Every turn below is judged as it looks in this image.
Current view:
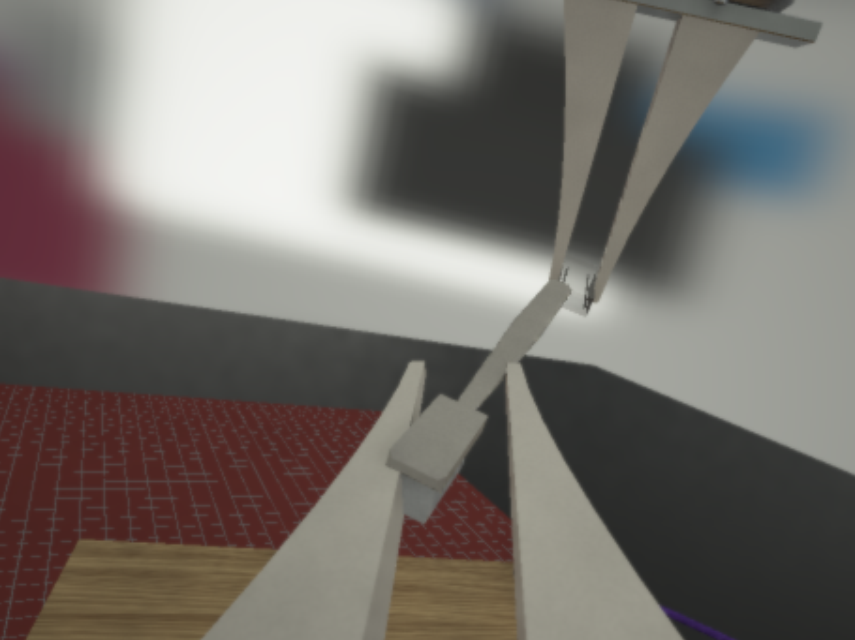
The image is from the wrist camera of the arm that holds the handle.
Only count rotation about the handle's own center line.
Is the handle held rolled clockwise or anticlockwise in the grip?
Clockwise
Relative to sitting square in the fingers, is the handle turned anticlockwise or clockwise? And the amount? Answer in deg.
Clockwise, 18°
